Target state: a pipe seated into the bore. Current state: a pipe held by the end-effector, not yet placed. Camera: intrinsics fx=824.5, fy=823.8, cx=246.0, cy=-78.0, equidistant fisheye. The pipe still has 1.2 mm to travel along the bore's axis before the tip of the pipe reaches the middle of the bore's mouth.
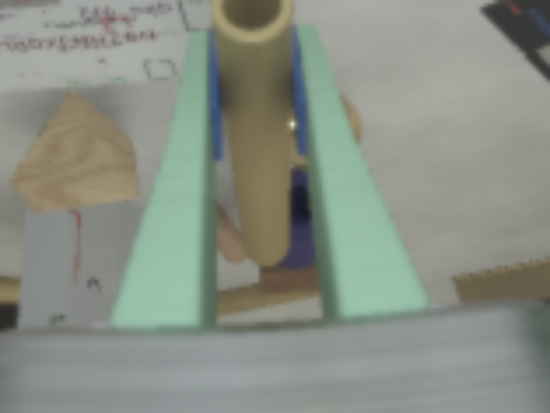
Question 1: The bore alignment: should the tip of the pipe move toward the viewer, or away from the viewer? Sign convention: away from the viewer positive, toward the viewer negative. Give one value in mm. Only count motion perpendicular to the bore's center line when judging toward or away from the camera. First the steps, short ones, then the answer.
Leading end at [265, 244], bore at [295, 205]
Gap along the axis ≈ 1.2 mm
Pushed straight in, it lands at [265, 245]
Its miss has a component of 39.9 px toward the viewer
Scale that way ≈ 3.29 px/mm
Offset = 39.9 / 3.29 = 12.1 mm
Answer: +12.1
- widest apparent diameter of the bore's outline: 45 px
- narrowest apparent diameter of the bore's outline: 42 px
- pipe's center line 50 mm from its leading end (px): [261, 178]
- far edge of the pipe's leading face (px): [265, 223]
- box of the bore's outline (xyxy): [272, 184, 318, 226]
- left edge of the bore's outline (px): [272, 205]
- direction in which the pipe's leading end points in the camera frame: [0.04, 0.64, 0.77]
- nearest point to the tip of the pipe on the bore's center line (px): [295, 204]
